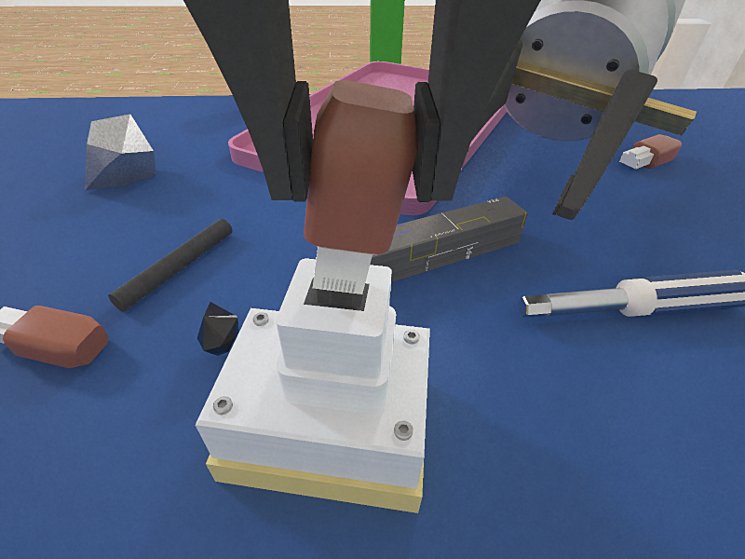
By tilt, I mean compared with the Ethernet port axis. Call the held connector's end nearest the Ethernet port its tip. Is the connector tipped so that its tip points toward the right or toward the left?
Its tip points toward the left.

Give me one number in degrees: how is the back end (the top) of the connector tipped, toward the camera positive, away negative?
+2°

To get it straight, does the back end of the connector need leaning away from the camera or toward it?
Away from the camera

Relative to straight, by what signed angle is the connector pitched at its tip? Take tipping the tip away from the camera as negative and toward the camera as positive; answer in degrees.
-2°

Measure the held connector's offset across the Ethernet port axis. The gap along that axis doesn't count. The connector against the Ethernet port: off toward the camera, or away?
away

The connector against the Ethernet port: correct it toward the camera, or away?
toward the camera

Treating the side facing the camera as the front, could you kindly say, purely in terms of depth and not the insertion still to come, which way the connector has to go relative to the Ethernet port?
Toward the front

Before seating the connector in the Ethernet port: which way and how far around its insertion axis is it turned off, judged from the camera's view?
counterclockwise 9°
